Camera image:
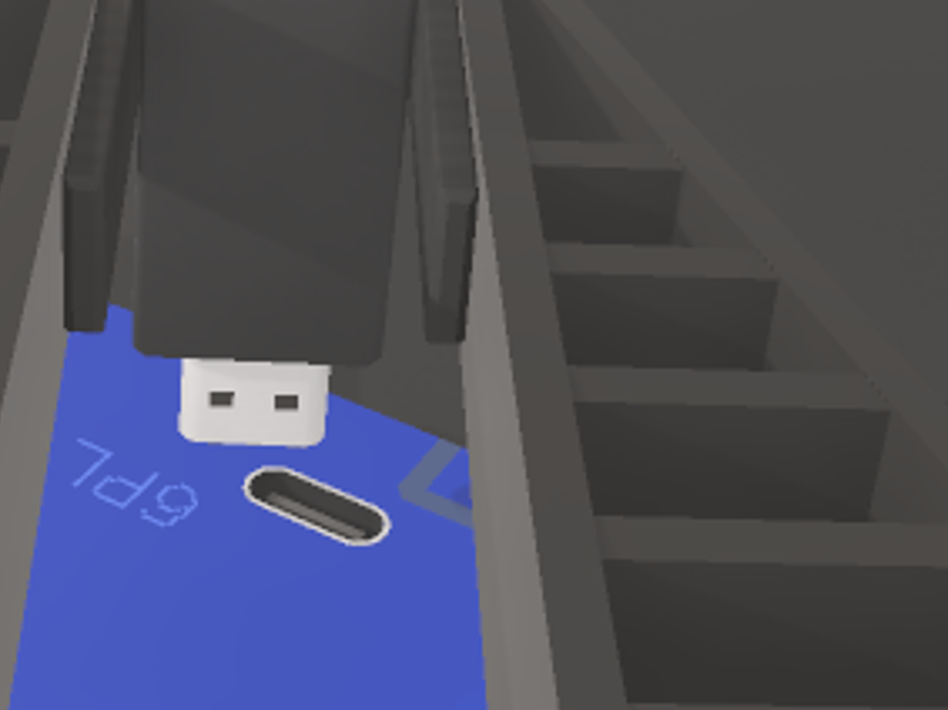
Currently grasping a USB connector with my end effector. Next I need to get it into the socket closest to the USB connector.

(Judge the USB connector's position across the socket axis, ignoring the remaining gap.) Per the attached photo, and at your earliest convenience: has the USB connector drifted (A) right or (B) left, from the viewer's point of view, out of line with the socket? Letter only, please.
B
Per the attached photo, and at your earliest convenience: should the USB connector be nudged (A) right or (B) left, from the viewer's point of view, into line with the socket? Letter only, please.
A
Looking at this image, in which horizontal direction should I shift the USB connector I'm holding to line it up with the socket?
To the right.
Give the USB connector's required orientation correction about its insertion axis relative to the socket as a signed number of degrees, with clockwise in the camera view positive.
31°
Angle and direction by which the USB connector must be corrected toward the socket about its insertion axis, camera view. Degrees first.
31° clockwise
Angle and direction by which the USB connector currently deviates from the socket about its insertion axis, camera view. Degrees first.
31° counterclockwise
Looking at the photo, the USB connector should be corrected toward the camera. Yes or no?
No
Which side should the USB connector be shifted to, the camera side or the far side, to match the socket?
The far side, 3.1 mm.
